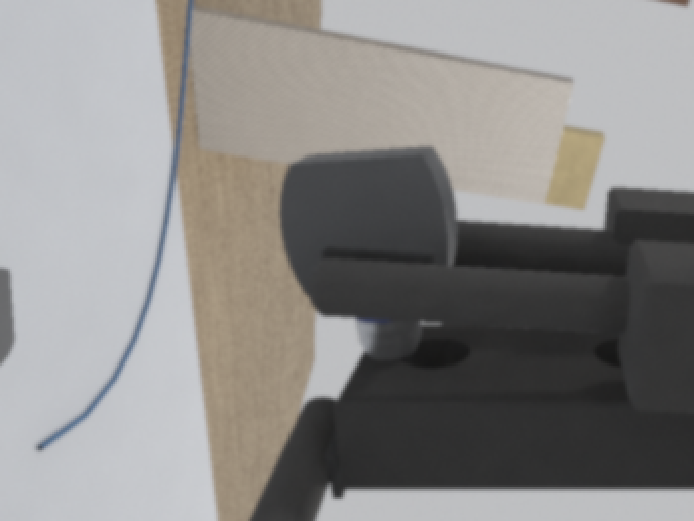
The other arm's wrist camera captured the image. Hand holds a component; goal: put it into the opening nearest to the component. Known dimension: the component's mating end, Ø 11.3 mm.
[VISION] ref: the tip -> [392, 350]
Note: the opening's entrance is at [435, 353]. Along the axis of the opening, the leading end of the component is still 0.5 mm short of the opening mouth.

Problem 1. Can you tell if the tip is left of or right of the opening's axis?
Left
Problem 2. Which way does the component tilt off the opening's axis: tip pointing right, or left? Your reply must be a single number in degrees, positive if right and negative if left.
4
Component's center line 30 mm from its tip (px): [368, 187]
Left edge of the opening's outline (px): [399, 355]
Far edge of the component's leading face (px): [392, 342]
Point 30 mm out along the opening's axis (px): [425, 190]
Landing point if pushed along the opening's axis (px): [392, 353]
